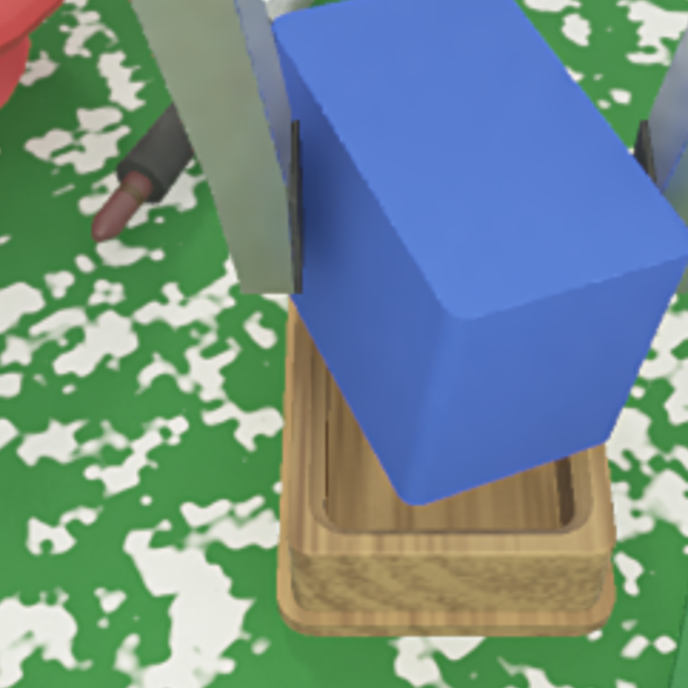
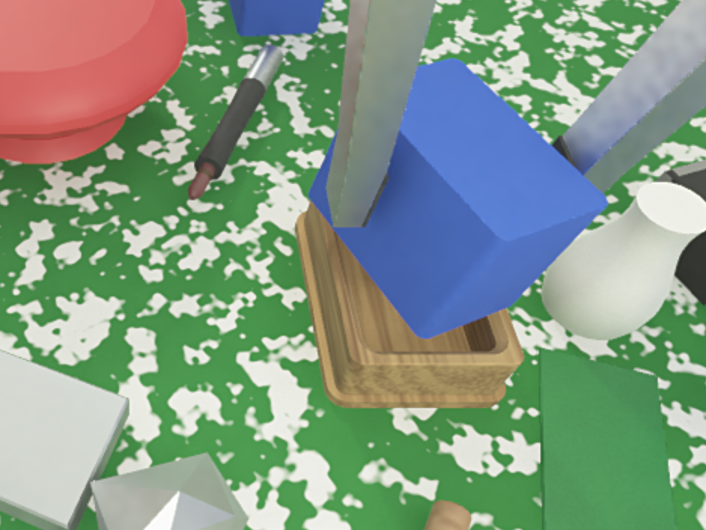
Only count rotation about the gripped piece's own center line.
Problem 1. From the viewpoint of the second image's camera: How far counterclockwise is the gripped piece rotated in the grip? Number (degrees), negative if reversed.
25

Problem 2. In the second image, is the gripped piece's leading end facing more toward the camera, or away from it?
Away
